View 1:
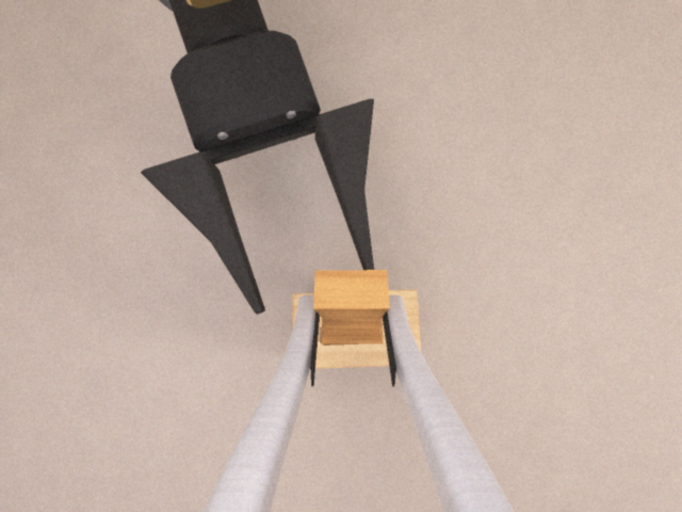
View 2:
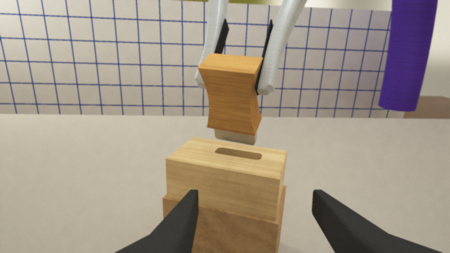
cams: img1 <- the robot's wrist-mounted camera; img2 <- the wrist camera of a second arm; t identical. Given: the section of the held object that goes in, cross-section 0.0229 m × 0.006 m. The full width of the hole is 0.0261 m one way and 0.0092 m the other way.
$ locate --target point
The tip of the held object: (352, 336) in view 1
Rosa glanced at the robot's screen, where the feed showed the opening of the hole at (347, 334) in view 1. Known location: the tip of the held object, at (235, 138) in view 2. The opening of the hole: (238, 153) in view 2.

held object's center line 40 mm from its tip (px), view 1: (351, 296)
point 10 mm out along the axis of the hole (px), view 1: (347, 335)
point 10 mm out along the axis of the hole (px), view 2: (239, 136)
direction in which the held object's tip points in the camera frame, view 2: [0.08, 0.76, 0.64]
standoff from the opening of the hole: 8 mm
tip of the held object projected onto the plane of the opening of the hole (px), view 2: (235, 152)
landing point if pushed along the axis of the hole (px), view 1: (351, 335)
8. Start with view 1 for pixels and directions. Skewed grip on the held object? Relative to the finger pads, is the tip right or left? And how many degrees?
right, 1°
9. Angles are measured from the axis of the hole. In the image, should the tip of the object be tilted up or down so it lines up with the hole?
up
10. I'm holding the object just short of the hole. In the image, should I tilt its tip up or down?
Up
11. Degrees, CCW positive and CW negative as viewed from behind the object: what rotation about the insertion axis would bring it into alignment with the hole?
2°
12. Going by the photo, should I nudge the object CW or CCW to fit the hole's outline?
Nudge it 2° CCW.
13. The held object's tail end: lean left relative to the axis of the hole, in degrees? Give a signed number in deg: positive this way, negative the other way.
+1
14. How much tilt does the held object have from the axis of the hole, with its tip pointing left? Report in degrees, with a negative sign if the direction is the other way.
-1
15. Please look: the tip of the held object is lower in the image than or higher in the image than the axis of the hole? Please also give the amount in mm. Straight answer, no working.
lower, 1 mm
